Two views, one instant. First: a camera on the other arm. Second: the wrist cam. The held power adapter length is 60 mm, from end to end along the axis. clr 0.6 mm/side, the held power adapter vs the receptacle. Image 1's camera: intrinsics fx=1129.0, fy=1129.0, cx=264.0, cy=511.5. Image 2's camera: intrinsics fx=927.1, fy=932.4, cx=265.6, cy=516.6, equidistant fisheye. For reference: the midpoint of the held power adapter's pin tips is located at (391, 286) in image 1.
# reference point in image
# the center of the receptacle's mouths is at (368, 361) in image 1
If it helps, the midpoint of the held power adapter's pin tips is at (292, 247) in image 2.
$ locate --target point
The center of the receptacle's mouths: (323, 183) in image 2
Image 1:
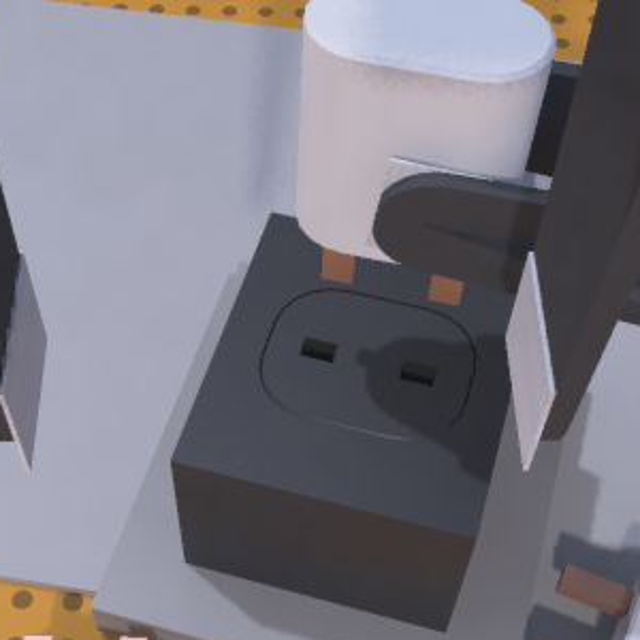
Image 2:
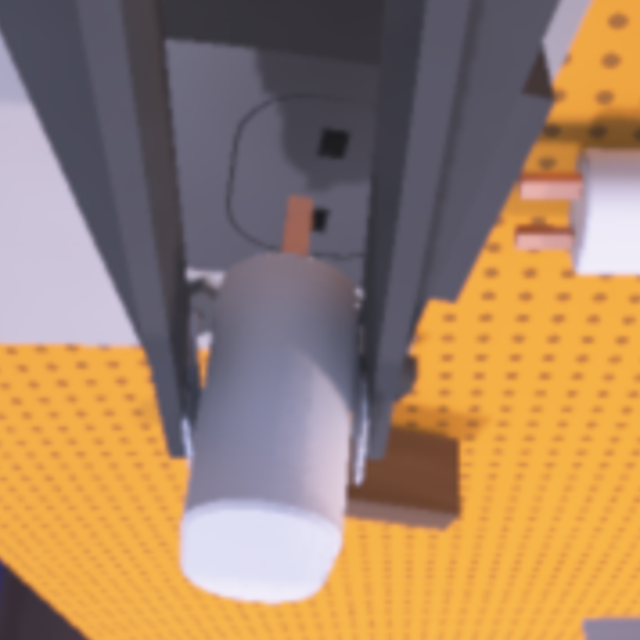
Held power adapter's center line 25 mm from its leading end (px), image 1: (404, 191)
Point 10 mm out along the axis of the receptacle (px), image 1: (371, 332)
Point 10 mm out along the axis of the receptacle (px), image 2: (322, 222)
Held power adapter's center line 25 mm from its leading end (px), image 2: (278, 363)
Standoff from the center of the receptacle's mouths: 18.6 mm
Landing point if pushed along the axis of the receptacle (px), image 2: (296, 173)
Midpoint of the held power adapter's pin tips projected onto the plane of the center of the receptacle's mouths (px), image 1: (383, 343)

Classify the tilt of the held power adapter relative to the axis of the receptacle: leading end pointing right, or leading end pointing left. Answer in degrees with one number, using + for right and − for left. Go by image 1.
0

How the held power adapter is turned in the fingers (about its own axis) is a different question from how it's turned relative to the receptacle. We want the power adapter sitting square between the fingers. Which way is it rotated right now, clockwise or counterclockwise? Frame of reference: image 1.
Right now it's rotated clockwise, by 6°.

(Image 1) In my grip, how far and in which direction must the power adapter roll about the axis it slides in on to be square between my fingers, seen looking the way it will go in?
6° counterclockwise

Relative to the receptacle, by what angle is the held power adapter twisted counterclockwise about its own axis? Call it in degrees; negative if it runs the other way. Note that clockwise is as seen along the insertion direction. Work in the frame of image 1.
2

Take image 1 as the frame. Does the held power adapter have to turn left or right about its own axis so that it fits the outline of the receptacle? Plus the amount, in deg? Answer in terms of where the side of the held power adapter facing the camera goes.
2° left

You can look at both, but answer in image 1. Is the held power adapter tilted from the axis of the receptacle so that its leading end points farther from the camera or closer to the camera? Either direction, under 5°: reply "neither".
neither

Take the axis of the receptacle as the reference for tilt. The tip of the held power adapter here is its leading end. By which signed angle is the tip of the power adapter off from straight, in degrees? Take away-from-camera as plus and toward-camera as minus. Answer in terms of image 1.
-3°

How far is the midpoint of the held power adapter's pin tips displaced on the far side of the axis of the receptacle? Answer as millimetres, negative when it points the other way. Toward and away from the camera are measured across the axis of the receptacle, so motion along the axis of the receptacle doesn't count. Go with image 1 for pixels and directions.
5.2

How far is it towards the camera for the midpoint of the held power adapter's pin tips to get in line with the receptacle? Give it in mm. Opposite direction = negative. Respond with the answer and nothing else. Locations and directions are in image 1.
5.2
